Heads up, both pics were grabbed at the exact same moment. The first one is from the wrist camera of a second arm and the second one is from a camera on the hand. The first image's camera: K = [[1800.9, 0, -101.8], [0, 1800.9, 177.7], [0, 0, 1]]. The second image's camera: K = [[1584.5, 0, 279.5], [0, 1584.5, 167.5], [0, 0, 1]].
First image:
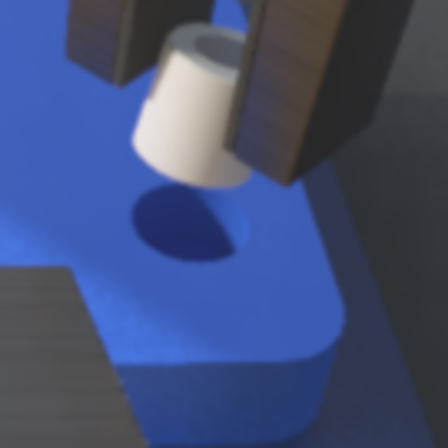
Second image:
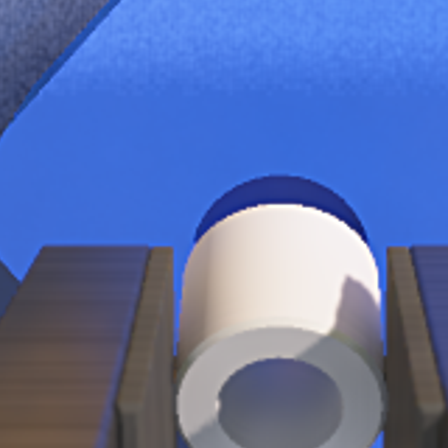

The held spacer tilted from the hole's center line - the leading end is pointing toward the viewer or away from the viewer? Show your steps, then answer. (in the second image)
Leading end at [280, 286]
10 mm back along its center line: [280, 363]
If it were straight, that would be at [280, 335]
The difference has a component of 29.2 px away from the viewer
At about 12.32 px/mm, that's 29.2 / 12.32 = 2.4 mm
Its tail end leans asin(2.4 / 10) = 14° that way, so its leading end points toward the viewer
Answer: Toward
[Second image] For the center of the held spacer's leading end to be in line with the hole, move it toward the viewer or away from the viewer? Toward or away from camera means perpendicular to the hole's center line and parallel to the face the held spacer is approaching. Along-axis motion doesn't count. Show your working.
The second image: leading end at [280, 286], hole at [280, 260]
The first image: leading end at [192, 154], hole at [190, 222]
Let g be the gap along the axis, d the offset away from the second image's camera, and s the offset to the right in the second image
s ≈ 0.0 mm
In the second image it looks 2.1 mm out along the axis: 0.35 g + 0.94 d = 2.1
In the first image it looks 8.7 mm out along the axis: 0.75 g + 0.57 d + 0.33 s = 8.7
Solving: g = 13.8 mm, d = -2.9 mm
Answer: Away
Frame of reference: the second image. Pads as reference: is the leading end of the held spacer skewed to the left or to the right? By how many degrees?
0°
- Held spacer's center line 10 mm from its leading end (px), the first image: [215, 88]
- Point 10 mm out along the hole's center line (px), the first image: [201, 166]
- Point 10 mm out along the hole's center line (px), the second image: [280, 302]
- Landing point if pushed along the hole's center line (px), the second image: [280, 230]
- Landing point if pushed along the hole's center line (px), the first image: [177, 231]
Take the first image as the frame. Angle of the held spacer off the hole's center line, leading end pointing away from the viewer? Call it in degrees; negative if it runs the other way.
-12
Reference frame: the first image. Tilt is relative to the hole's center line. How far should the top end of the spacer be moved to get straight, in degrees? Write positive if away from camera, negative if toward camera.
-12°
